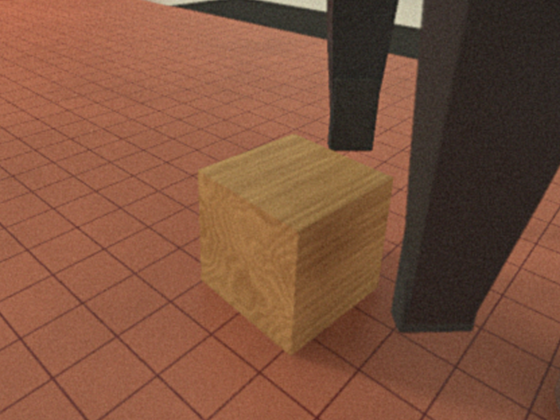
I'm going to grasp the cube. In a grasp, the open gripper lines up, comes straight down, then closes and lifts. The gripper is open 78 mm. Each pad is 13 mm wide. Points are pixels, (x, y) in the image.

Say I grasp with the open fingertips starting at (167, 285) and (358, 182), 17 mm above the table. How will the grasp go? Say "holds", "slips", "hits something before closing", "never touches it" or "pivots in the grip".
holds
